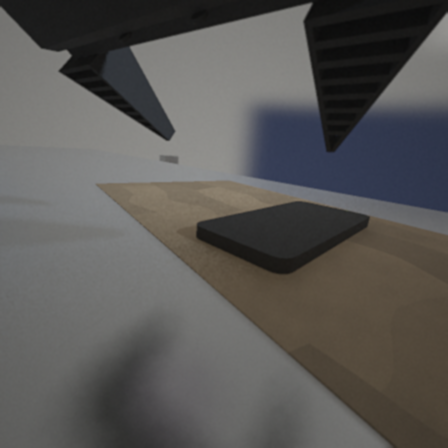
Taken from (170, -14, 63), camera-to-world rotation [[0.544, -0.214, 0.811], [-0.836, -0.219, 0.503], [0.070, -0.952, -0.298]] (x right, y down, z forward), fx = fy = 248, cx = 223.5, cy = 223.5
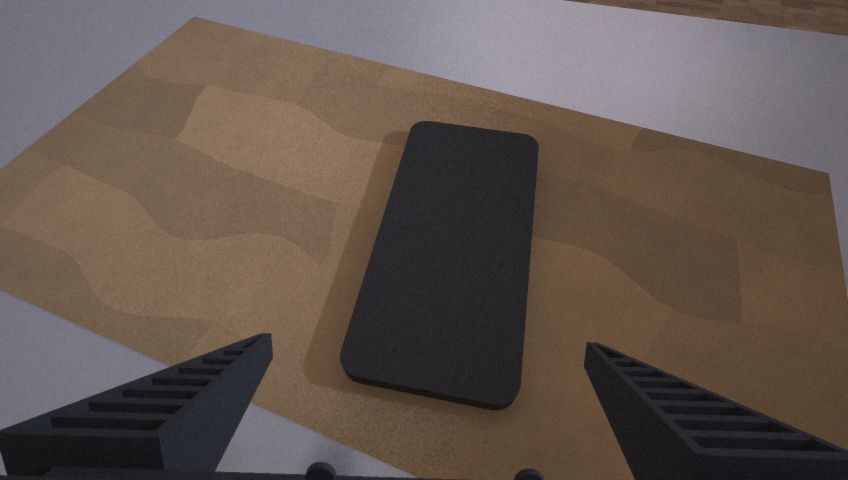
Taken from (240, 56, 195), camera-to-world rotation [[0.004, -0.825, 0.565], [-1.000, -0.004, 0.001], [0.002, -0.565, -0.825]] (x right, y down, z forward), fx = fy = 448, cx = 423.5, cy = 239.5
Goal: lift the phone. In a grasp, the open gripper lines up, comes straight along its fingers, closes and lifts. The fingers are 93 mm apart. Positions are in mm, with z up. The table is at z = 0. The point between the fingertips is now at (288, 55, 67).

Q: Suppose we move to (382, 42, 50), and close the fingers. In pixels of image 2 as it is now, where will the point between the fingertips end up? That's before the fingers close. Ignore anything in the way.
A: (457, 160)

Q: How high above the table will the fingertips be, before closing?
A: 50 mm

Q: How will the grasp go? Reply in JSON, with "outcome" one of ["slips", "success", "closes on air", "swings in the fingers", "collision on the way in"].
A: {"outcome": "closes on air"}
